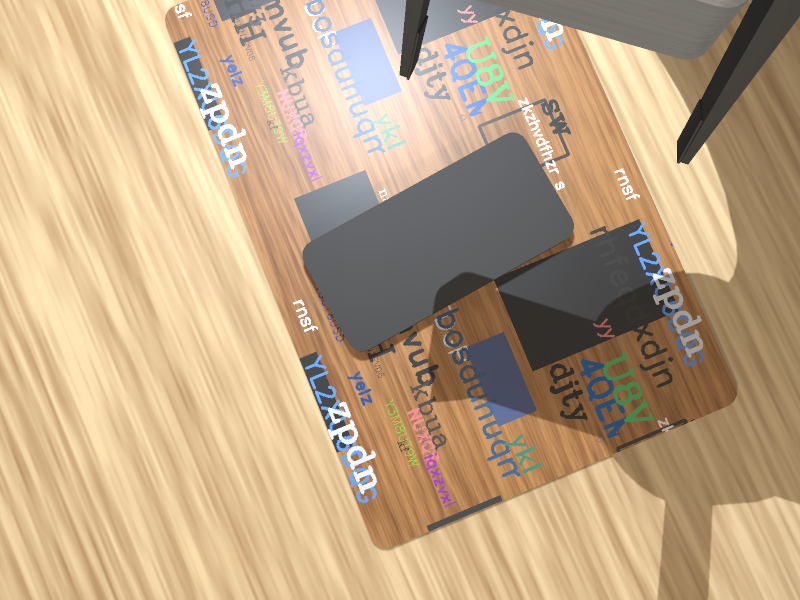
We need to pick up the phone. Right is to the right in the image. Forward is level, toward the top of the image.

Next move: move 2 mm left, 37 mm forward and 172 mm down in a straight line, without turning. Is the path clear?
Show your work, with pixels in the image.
Path of the gripper's tip: (544, 111) to (490, 143)
Height above the table: 194 mm to 21 mm
Nothing is in the way.
Answer: Yes
